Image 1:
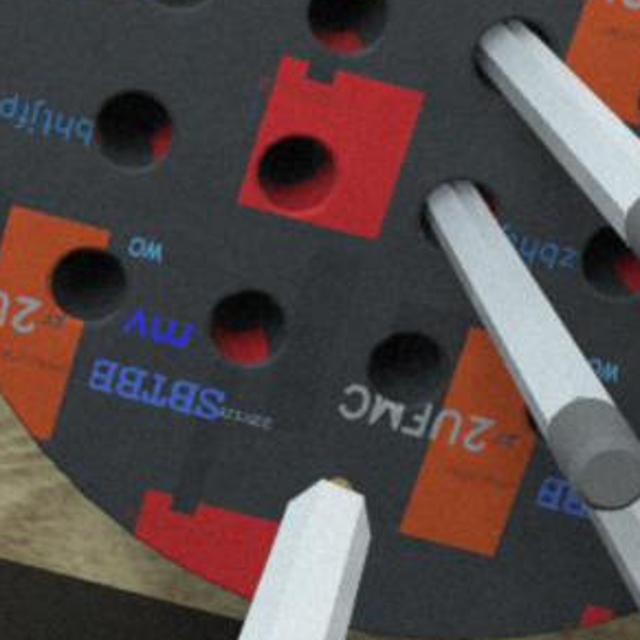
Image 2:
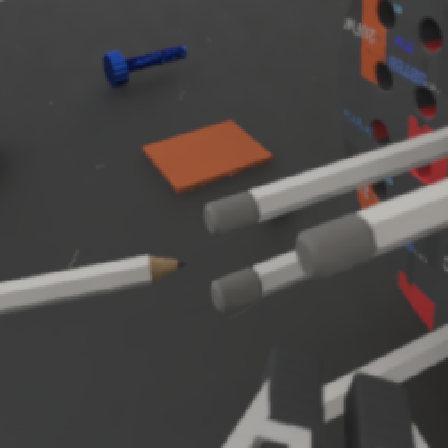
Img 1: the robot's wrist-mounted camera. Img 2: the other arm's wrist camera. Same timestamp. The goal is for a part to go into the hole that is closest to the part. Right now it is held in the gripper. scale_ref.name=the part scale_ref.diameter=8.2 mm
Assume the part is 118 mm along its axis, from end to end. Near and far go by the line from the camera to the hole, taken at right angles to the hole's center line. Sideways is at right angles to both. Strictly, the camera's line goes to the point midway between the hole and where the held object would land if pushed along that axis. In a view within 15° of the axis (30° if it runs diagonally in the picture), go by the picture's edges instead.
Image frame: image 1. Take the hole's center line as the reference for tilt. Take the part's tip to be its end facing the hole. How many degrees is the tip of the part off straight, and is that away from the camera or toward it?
7.4°, away from the camera

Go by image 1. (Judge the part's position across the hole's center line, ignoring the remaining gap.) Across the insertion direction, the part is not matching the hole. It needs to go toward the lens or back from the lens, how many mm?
Toward the lens, 6 mm.

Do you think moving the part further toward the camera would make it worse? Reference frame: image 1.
No

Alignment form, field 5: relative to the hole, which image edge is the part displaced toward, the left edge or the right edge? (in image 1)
Left edge

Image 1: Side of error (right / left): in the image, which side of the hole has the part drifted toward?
Left

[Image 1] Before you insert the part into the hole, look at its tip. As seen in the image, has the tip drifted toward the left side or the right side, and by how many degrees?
The right side, 11.5 degrees

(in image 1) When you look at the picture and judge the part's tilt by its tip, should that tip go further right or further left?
The tip should go further left.

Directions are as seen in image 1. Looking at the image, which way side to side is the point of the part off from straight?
Right
